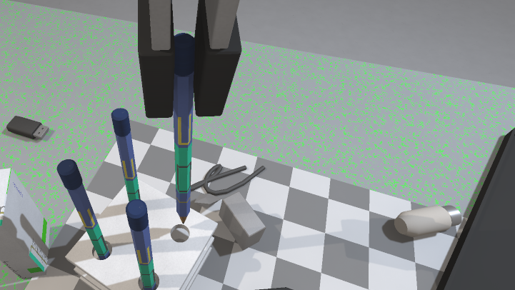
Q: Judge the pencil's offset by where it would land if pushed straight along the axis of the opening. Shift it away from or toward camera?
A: Toward

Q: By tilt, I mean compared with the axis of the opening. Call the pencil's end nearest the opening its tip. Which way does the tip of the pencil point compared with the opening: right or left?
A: Right

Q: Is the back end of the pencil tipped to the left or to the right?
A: left

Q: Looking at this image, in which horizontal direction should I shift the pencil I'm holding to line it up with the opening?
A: To the left.

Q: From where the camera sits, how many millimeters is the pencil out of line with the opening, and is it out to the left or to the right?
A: 2 mm, to the right
